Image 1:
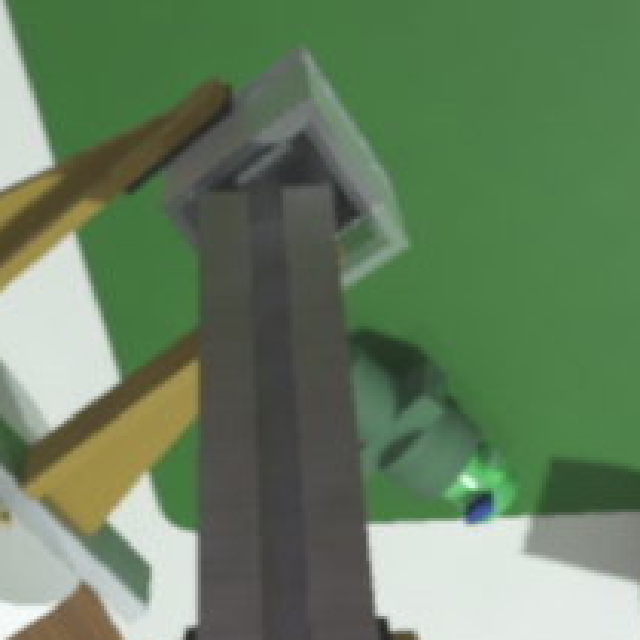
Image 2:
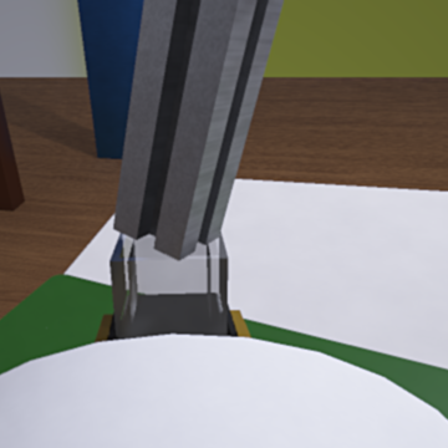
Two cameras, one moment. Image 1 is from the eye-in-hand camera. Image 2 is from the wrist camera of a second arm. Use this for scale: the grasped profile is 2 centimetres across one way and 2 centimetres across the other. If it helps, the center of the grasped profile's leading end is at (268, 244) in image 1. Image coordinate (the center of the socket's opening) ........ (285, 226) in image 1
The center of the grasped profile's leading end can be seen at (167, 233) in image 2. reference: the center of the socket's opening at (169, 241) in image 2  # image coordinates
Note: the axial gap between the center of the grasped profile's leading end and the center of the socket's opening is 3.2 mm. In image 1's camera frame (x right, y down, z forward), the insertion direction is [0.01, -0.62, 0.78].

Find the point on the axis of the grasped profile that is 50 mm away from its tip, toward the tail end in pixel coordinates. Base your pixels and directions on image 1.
(279, 482)

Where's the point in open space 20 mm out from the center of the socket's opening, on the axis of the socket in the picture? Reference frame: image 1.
(290, 278)

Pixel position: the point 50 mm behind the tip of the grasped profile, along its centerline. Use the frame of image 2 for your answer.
(213, 9)

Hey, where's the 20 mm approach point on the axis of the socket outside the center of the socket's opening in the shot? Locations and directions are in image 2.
(166, 164)

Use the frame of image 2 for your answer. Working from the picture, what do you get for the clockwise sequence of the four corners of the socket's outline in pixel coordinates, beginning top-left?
(133, 231), (206, 229), (211, 253), (126, 255)

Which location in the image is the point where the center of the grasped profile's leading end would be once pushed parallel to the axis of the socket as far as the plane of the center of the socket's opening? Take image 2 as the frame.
(167, 245)

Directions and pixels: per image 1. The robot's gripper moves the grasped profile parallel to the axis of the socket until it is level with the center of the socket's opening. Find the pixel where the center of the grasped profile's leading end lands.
(267, 236)

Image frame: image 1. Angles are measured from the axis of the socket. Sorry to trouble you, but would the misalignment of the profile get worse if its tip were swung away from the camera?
No

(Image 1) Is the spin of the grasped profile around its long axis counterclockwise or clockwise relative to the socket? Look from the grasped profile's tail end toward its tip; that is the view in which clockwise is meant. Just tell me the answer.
Clockwise

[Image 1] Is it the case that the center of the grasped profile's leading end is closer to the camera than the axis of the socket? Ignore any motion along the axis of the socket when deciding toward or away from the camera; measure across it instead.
No

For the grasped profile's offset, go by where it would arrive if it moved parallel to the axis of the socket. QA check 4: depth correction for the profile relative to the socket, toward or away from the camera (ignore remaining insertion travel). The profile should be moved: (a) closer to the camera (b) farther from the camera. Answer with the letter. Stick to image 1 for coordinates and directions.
a

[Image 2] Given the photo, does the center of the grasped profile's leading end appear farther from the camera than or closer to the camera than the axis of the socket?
Closer
